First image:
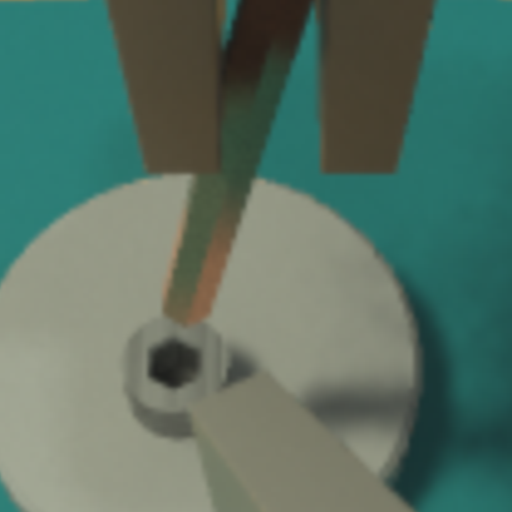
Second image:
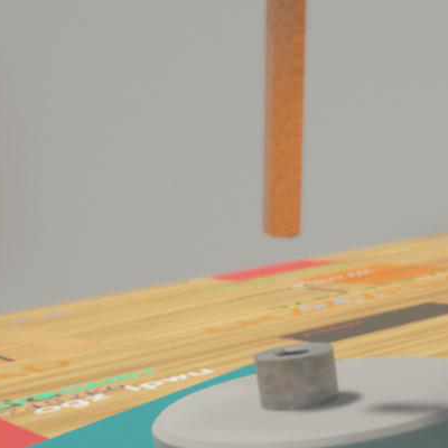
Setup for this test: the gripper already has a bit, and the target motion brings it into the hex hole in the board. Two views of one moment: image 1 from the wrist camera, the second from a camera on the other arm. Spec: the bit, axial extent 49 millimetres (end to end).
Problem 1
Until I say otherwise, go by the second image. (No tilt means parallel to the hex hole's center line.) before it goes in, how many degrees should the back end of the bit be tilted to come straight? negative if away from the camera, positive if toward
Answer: -7°
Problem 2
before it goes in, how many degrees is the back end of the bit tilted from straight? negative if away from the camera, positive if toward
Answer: +7°
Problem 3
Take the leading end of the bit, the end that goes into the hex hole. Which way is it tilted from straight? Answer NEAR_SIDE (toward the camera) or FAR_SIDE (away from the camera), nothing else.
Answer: FAR_SIDE
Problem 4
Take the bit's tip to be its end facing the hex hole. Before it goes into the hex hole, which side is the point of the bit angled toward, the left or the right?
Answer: It's angled toward the left.
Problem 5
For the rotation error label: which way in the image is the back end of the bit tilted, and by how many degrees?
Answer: Right, 9°
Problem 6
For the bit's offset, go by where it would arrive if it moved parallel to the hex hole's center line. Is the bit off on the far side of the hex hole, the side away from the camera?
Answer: No
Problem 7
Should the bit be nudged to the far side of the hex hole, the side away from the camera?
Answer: Yes
